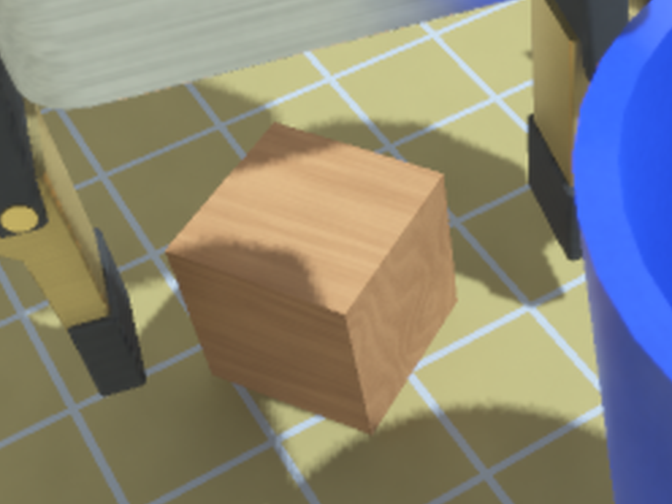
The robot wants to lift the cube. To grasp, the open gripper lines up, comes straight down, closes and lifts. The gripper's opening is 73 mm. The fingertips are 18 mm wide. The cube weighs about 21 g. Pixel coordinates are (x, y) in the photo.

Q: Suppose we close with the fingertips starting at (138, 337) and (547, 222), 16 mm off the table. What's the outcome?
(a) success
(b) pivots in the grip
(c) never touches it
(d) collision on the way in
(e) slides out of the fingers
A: a
